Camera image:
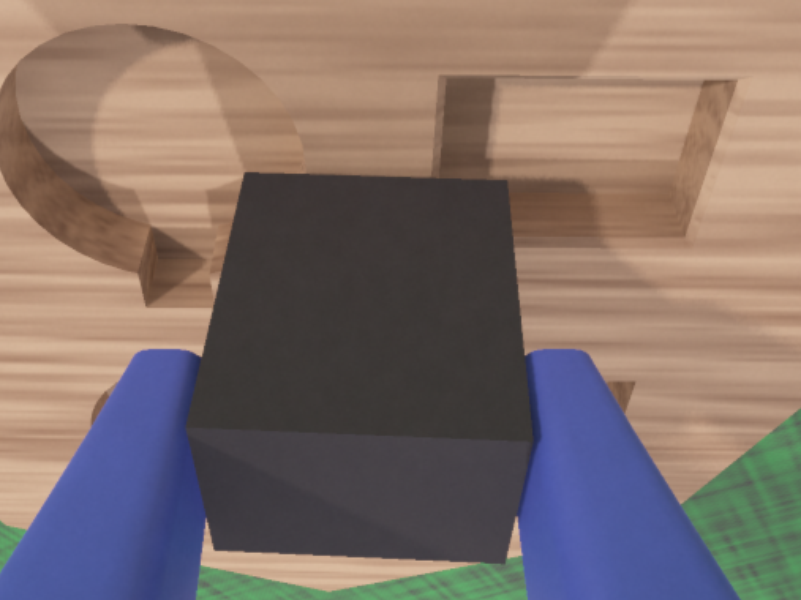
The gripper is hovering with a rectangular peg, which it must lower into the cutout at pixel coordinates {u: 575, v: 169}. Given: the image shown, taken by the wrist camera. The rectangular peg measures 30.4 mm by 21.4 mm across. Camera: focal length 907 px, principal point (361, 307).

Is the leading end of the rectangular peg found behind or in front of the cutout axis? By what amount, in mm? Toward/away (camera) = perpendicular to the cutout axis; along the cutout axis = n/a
behind, 5.3 mm

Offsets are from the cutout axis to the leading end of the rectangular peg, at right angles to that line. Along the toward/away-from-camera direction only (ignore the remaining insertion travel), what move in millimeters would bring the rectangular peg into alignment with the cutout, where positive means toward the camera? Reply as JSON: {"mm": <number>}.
{"mm": 5.3}

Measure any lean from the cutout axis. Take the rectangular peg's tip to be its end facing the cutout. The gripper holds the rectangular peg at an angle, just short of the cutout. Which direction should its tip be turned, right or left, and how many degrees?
Left, 2 degrees

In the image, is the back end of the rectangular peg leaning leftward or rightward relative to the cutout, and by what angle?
Leftward, 2°
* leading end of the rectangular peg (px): (374, 245)
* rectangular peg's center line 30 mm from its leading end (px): (362, 444)
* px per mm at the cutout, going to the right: 8.7
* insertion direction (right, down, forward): [0.01, -0.72, 0.70]
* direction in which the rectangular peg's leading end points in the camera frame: [0.05, -0.72, 0.70]
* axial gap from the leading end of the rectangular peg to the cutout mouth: 3.1 mm
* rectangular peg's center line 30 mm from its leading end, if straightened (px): (373, 444)
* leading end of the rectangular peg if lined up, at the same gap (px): (579, 185)
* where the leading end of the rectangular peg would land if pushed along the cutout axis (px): (374, 229)
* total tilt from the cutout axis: 2°
